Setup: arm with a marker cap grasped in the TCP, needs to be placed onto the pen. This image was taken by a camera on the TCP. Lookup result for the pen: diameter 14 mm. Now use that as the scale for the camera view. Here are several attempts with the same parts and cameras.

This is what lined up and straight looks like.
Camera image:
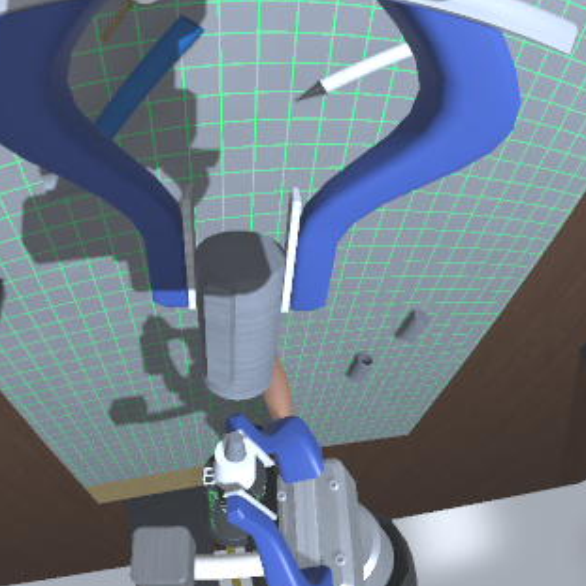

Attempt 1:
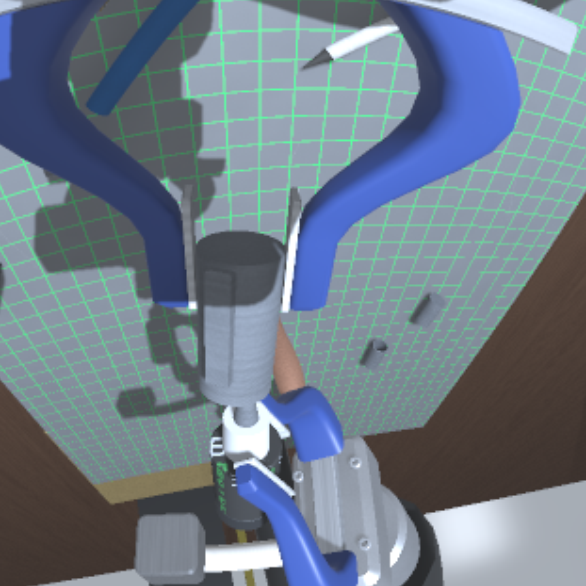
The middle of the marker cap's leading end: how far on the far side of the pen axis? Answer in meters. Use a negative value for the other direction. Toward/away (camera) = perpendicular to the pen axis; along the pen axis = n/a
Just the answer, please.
-0.0022
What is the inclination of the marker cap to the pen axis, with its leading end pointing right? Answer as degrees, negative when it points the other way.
-3
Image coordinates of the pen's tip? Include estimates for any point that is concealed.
[246, 397]
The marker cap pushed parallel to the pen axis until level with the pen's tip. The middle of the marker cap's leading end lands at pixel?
[235, 403]
